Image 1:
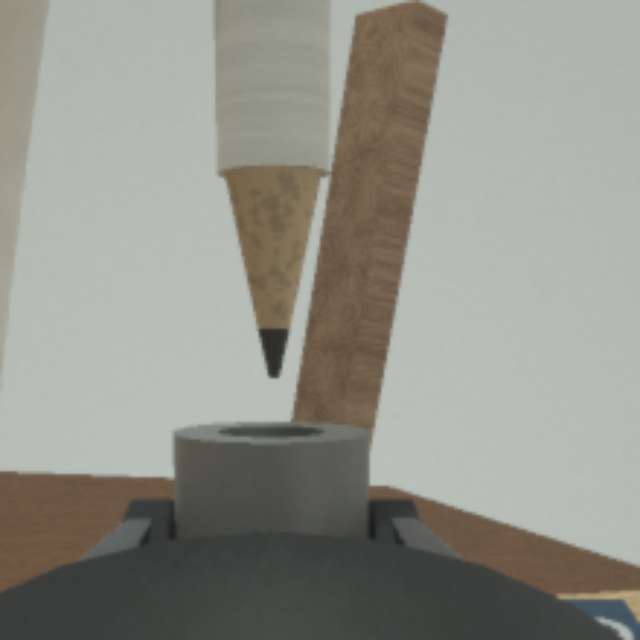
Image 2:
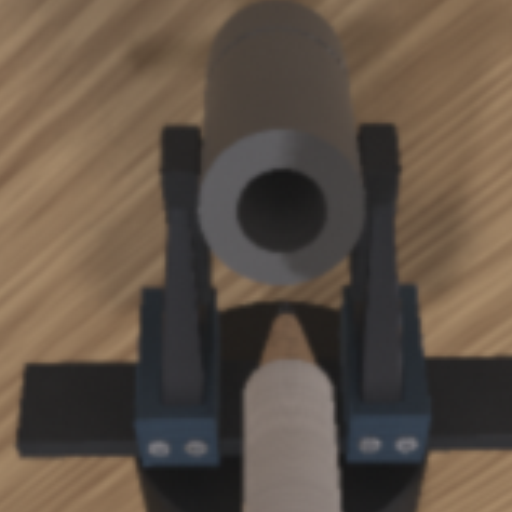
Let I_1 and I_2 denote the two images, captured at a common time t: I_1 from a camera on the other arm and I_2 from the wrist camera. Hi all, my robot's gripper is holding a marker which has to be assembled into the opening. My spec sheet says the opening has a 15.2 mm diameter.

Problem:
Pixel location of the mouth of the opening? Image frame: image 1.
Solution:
(271, 431)

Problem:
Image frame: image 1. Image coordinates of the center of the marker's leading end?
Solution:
(274, 377)

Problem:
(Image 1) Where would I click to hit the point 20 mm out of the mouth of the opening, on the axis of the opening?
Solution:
(271, 284)

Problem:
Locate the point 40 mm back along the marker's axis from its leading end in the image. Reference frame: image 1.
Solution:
(272, 31)

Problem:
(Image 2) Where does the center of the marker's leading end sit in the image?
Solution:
(285, 303)

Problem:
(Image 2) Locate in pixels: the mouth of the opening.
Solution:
(282, 212)

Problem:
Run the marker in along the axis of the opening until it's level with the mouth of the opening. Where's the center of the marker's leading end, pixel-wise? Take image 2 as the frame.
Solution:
(284, 276)

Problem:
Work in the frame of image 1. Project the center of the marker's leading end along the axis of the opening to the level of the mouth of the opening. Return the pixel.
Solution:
(274, 441)

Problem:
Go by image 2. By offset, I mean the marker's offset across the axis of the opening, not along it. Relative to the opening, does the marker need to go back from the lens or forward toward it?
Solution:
Forward toward the lens, 12 mm.

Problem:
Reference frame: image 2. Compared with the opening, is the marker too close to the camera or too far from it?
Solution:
Too far

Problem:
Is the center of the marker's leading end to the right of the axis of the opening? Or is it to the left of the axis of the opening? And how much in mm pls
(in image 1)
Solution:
0 mm

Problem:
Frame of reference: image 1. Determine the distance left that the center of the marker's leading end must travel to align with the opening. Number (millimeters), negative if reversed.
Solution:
0
